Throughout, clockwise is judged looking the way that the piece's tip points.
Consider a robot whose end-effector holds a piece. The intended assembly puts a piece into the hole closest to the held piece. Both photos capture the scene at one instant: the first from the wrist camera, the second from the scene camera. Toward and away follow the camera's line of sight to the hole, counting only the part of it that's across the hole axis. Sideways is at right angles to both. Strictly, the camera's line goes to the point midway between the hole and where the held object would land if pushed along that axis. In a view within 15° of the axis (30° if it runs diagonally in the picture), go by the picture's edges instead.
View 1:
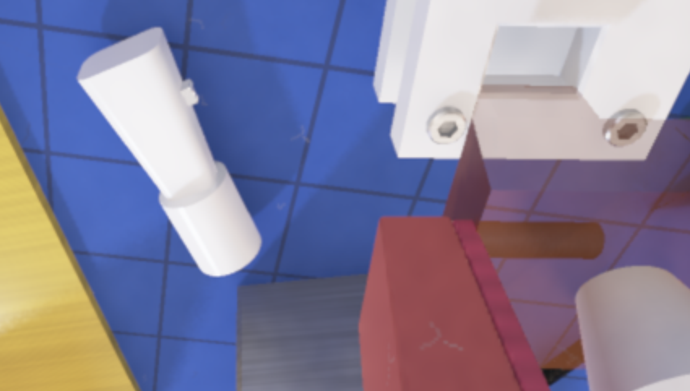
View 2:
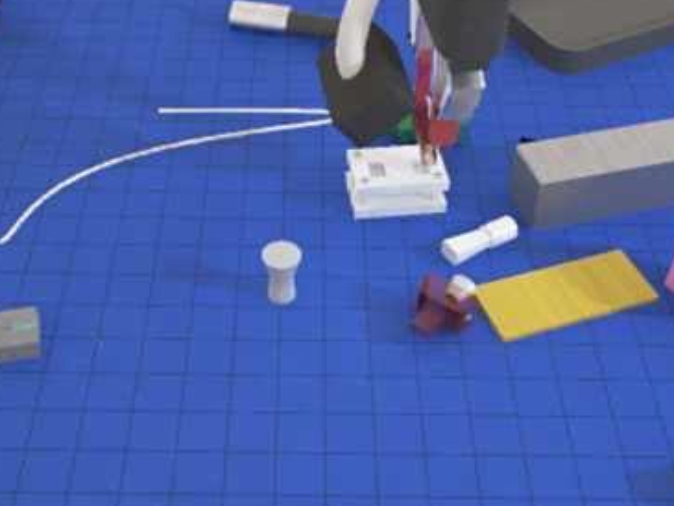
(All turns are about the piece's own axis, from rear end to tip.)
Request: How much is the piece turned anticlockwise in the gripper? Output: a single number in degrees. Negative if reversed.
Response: 0
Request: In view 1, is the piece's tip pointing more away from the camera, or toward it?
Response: away
